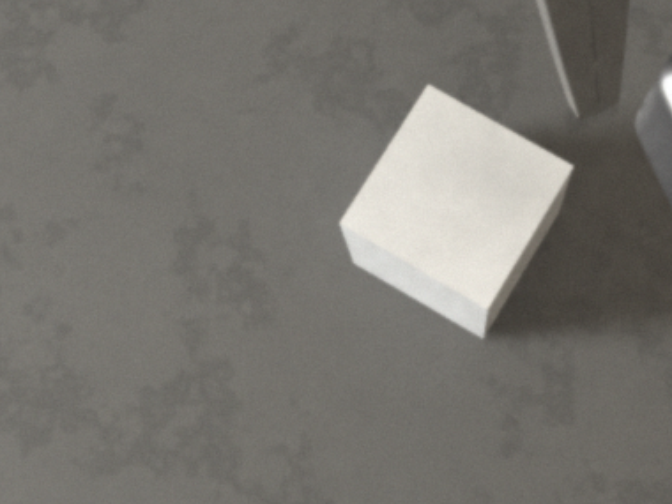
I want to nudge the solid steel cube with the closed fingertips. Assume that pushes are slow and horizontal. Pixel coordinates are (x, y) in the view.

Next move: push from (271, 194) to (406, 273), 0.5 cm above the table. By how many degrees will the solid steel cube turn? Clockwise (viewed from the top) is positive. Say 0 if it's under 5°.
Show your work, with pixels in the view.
In the view, it goes mostly right.
The center of mass is at (456, 217). Projected to the push's height, it's at (456, 233).
The push's line passes below the center of mass.
Pushing right, below the center of mass, turns it counterclockwise.
Answer: -24
